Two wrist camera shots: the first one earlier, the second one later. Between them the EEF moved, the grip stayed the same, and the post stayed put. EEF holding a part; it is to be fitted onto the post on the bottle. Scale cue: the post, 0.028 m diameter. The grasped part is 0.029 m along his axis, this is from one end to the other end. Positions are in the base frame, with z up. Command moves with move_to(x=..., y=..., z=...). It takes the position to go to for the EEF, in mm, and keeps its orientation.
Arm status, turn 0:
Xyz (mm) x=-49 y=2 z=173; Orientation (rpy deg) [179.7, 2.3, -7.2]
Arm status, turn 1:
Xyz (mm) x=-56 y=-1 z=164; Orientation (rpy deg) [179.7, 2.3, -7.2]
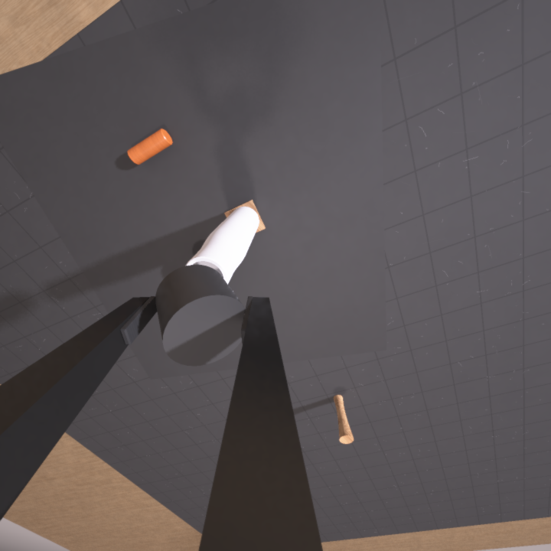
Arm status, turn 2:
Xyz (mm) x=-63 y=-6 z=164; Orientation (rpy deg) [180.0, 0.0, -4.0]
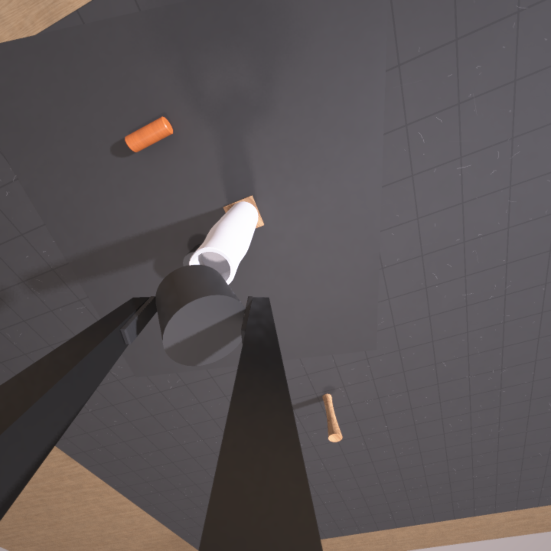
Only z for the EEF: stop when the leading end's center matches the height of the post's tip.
move_to(x=-63, y=-6, z=132)
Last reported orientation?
[180.0, 0.0, -4.0]
